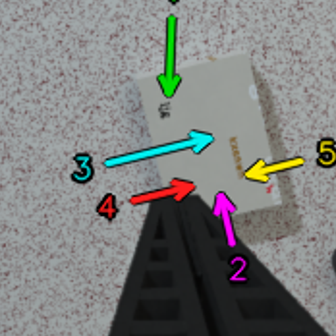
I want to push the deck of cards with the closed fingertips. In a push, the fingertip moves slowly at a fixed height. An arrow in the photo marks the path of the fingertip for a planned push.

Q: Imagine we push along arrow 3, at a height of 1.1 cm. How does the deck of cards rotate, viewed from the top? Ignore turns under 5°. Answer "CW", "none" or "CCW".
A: none
